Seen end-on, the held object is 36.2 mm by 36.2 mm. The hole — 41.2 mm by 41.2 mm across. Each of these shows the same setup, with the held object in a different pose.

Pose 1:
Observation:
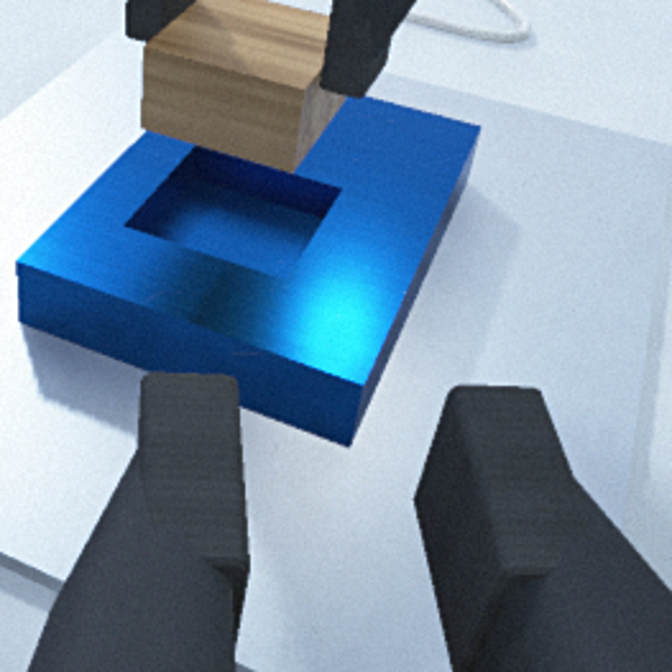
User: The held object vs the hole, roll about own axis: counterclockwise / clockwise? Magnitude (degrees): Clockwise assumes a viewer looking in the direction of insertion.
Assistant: 0 degrees
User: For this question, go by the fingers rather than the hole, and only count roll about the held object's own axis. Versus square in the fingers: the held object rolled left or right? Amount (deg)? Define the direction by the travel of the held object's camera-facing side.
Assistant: 0 degrees

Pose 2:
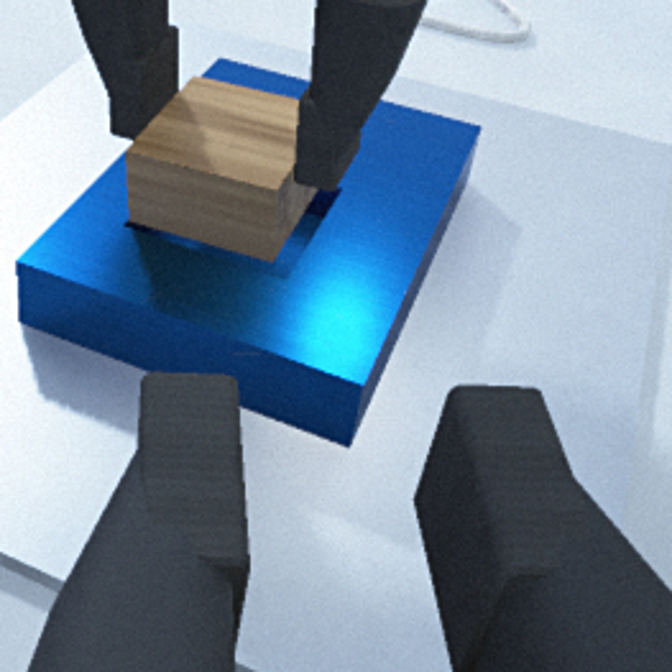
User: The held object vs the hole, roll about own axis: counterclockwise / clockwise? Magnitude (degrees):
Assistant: 0 degrees
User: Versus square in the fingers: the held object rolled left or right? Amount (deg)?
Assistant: 0 degrees
